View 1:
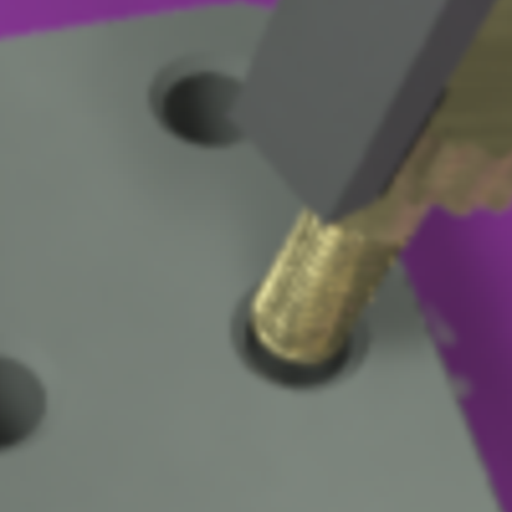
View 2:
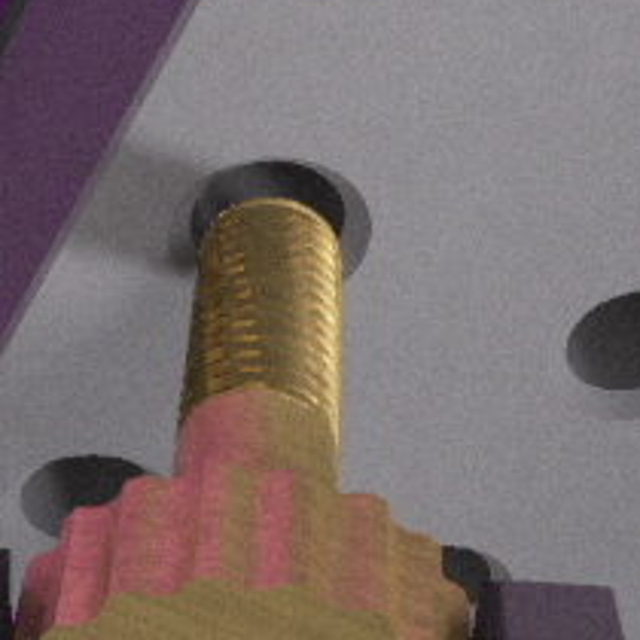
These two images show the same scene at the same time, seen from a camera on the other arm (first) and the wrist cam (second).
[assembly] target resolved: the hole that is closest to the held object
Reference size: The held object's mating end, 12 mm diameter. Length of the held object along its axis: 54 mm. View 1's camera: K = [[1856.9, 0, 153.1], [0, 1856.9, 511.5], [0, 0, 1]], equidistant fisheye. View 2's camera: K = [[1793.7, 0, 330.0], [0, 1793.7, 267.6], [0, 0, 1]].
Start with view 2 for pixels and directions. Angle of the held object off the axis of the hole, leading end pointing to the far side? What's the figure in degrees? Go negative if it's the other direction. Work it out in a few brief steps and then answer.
If it were straight, the held object would be seen about 42° from end-on
It's seen about 33° from end-on
Its tail end leans 42 - 33 = 9° to the near side, so its leading end points to the far side
Answer: +9

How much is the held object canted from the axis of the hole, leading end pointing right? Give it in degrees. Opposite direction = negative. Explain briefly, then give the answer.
Leading end at (270, 253)
30 mm back along its center line: (254, 489)
If it were straight, that would be at (308, 534)
The difference has a component of 47.1 px left
At about 14.2 px/mm, that's 47.1 / 14.2 = 3.3 mm
Its tail end leans asin(3.3 / 30) = 6° that way, so its leading end points right
Answer: +6
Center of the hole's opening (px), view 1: (300, 332)
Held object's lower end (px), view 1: (297, 322)
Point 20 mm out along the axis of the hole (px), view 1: (321, 233)
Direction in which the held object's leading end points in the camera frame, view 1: [-0.25, 0.43, 0.87]
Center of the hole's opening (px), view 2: (269, 237)
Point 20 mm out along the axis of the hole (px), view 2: (293, 411)
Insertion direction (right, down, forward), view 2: [-0.11, -0.67, 0.73]
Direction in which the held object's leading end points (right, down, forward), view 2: [0.01, -0.55, 0.83]
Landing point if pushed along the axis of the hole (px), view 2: (269, 244)
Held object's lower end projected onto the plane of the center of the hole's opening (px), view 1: (296, 327)
